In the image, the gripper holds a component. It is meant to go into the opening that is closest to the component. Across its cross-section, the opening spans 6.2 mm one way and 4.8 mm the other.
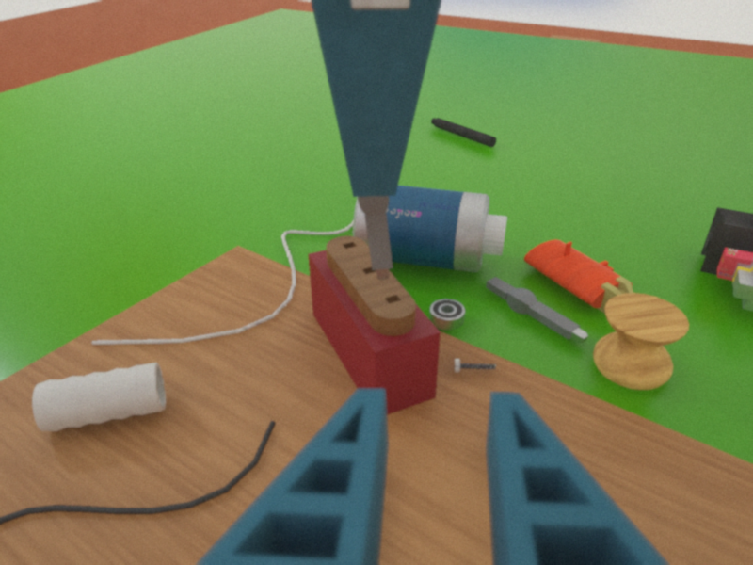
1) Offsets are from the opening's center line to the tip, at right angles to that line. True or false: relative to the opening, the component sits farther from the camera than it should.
False
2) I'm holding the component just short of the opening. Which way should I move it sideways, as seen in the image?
Right.
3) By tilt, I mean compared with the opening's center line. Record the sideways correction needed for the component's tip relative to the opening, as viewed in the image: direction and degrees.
Left, 5°
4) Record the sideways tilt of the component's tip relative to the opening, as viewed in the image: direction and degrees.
Right, 5°
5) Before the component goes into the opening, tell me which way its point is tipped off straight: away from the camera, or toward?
Away
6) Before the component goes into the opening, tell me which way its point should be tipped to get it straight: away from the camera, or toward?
Toward
